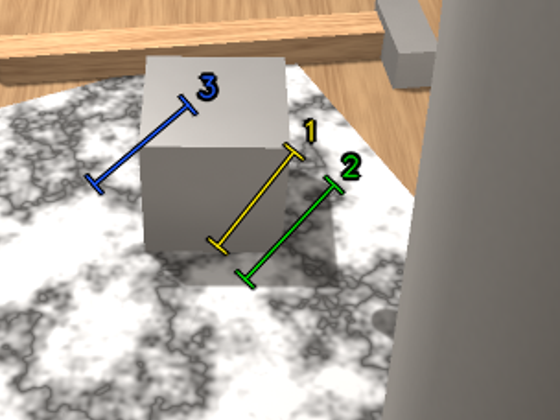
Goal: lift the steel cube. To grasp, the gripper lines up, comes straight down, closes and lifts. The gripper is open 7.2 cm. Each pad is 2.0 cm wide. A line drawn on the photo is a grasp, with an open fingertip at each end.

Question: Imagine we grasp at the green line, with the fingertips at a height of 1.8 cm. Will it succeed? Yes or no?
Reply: No
